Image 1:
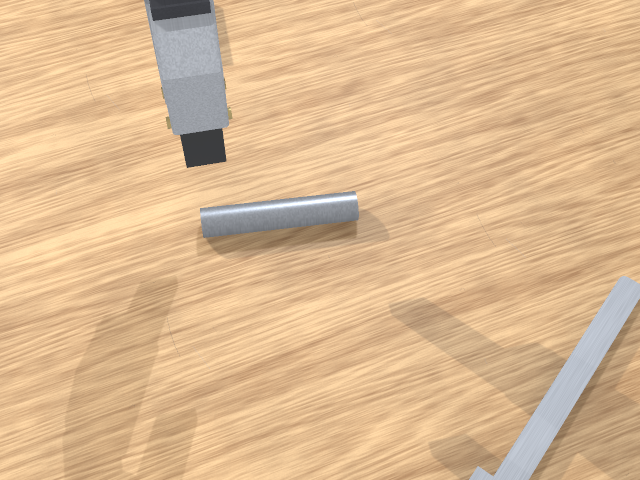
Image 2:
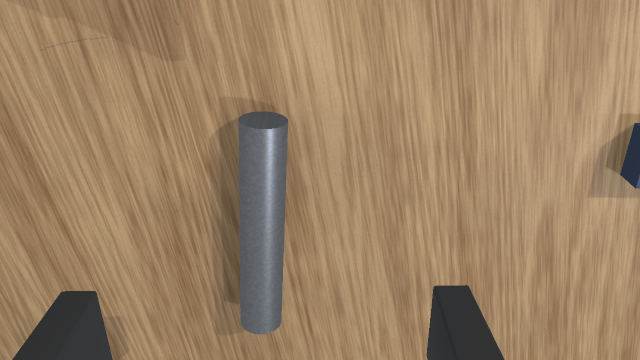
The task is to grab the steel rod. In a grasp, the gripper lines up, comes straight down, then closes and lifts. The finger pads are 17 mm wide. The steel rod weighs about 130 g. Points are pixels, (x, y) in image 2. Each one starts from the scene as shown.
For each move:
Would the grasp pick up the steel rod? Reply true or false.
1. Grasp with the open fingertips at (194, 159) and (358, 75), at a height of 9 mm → false
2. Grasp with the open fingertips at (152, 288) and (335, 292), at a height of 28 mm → false
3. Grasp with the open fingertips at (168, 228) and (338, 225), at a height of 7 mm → true
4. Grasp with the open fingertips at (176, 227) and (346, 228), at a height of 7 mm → true
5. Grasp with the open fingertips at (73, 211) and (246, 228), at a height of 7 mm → false
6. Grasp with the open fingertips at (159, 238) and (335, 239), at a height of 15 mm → false
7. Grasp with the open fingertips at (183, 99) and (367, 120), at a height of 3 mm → true
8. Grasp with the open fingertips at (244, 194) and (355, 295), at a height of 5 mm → false
